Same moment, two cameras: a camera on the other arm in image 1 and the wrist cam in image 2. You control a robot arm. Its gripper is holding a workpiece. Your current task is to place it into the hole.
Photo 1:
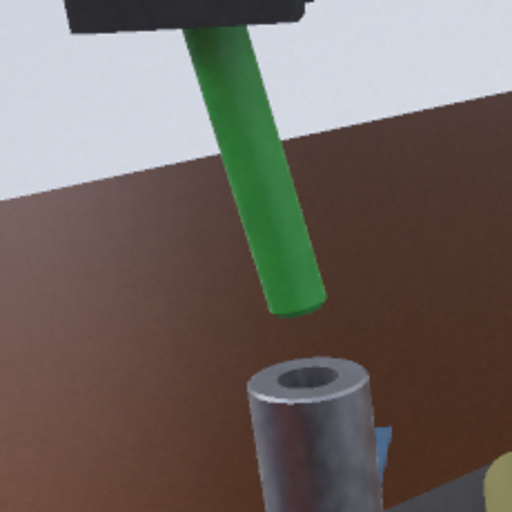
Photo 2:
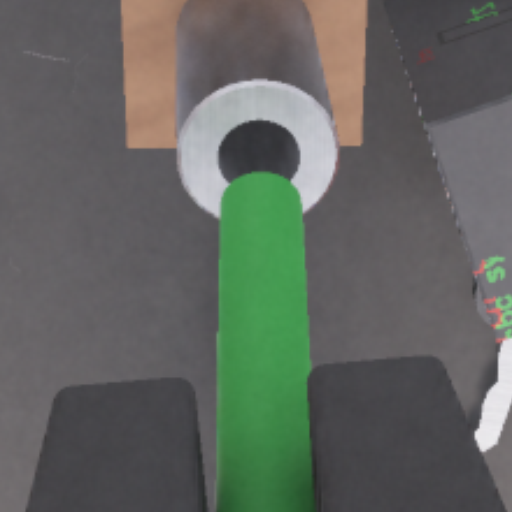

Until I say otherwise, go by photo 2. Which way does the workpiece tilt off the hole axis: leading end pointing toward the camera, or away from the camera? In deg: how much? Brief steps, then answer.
If it were straight, the workpiece would be seen about 27° from end-on
It's seen about 37° from end-on
Its rear end leans 37 - 27 = 10° away from the camera, so its leading end points toward the camera
Answer: 10° toward
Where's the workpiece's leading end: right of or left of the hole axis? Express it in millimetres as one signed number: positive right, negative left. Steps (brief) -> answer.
Leading end at [261, 199], hole at [258, 157]
Gap along the axis ≈ 8.5 mm
Pushed straight in, it lands at [256, 156]
Its miss has a component of 2.5 px left
Scale that way ≈ 11.02 px/mm
Offset = 2.5 / 11.02 = 0.2 mm
Answer: -0.2
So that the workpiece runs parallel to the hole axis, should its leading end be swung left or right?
left
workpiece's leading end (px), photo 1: [300, 310]
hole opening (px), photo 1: [307, 377]
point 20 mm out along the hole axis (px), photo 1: [286, 217]
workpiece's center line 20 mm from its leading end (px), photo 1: [250, 145]
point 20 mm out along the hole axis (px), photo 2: [271, 265]
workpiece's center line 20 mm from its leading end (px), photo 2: [263, 356]
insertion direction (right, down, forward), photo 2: [-0.10, -0.50, 0.86]
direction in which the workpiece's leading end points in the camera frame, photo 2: [-0.05, -0.65, 0.76]
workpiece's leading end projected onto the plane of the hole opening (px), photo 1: [309, 376]
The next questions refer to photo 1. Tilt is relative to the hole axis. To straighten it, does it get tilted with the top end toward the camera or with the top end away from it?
Top toward
